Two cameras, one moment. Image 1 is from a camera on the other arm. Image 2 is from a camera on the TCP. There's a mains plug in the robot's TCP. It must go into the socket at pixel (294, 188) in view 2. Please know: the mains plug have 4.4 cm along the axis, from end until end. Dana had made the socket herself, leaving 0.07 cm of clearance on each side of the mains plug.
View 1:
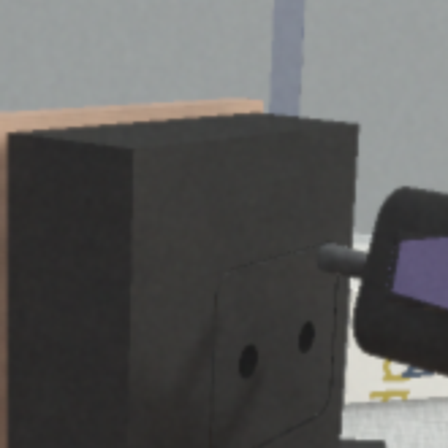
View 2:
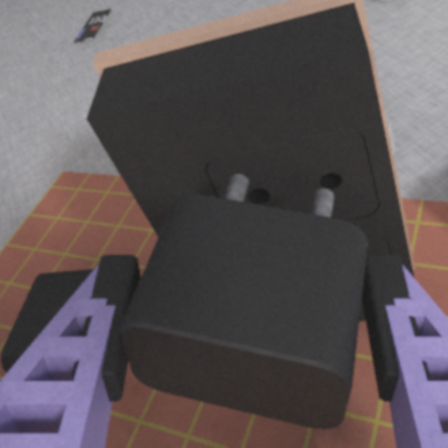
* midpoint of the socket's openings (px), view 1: [278, 349]
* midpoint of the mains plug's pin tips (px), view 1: [361, 267]
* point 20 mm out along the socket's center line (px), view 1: [386, 369]
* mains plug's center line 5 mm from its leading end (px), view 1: [385, 273]
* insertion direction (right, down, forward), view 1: [-0.92, -0.15, 0.37]
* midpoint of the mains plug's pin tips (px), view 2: [281, 186]
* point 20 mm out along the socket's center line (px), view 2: [300, 251]
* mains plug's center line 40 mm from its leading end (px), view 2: [237, 357]
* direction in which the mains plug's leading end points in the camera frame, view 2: [0.23, -0.66, 0.71]
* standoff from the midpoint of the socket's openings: 14 mm
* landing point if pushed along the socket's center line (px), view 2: [279, 143]
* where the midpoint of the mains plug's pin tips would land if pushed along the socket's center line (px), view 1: [283, 255]
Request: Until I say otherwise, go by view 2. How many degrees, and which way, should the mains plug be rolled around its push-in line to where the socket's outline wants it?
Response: 17° counterclockwise.
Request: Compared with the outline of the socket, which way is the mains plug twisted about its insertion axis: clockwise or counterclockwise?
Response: It's twisted clockwise.
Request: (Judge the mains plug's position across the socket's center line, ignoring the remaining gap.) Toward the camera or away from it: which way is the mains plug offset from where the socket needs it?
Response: Toward
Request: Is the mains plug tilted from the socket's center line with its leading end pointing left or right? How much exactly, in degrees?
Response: right, 14°
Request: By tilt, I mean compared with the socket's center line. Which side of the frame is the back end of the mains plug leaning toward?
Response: Left
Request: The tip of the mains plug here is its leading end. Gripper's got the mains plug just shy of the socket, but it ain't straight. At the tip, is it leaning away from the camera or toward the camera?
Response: Toward
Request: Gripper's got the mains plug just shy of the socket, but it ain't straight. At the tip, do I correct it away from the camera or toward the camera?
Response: Away
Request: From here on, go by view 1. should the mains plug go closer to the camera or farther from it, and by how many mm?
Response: farther from the camera, 4 mm
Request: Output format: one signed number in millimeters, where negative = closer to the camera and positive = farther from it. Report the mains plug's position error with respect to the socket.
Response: -4
